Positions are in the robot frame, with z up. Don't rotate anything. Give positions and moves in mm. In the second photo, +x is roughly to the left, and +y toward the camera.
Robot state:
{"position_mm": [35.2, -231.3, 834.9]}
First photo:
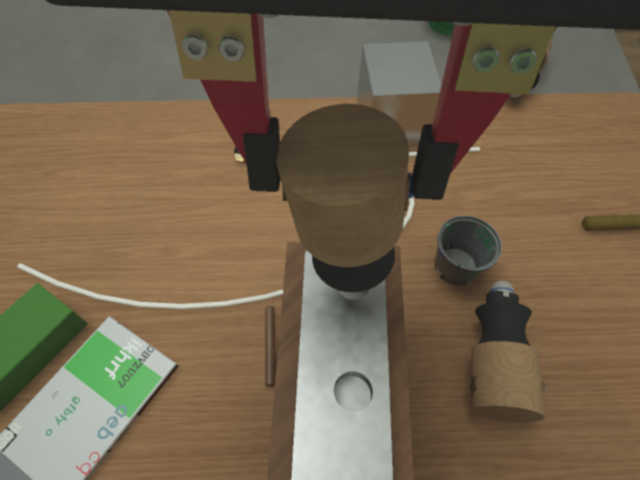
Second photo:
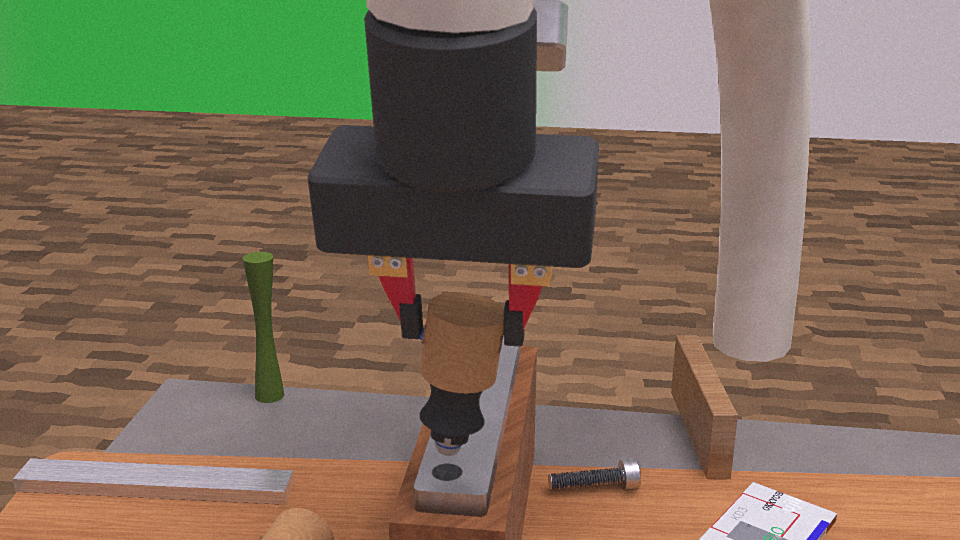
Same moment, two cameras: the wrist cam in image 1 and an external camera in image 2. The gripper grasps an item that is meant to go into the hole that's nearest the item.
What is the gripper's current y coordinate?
-231.3
